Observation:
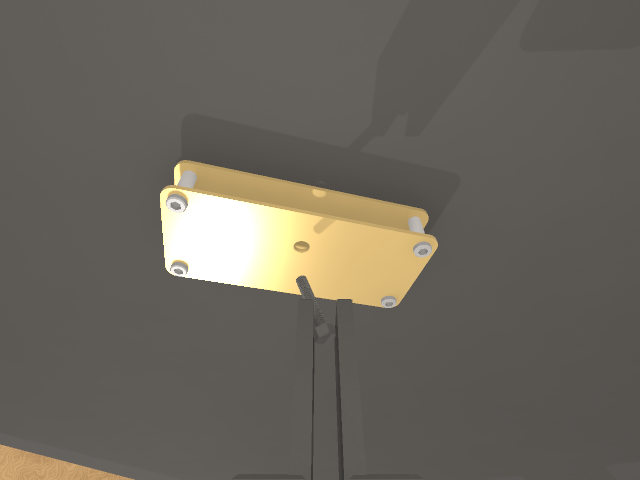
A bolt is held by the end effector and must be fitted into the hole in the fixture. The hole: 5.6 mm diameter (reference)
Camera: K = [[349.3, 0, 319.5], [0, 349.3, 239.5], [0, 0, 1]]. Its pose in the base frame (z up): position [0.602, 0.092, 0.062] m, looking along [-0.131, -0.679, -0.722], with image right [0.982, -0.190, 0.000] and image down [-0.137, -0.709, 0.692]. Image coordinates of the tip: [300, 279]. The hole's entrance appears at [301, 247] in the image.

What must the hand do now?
Tilt the bolt's back end 20.4 deg left, pivoting on its tip. Move the bolt 3.5 mm closer to the camera. Then guide it straight in.

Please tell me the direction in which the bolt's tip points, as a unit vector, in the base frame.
[-0.34, 0.07, -0.94]

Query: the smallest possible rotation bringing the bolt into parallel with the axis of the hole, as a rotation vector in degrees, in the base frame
[-4, -20, 0]

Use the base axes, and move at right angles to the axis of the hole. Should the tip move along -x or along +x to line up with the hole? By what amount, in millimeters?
+x, 0.6 mm

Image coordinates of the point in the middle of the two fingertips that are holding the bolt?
[324, 318]

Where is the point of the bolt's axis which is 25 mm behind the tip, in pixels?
[326, 338]

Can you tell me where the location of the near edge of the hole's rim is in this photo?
[301, 241]

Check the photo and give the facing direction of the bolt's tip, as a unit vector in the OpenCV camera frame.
[-0.35, -0.65, 0.68]

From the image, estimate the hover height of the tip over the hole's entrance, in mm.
12.4 mm

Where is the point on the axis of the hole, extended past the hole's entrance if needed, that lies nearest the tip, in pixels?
[300, 272]

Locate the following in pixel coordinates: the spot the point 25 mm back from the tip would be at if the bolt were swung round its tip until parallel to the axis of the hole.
[297, 343]

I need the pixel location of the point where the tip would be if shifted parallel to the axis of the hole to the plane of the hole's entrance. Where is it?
[302, 253]
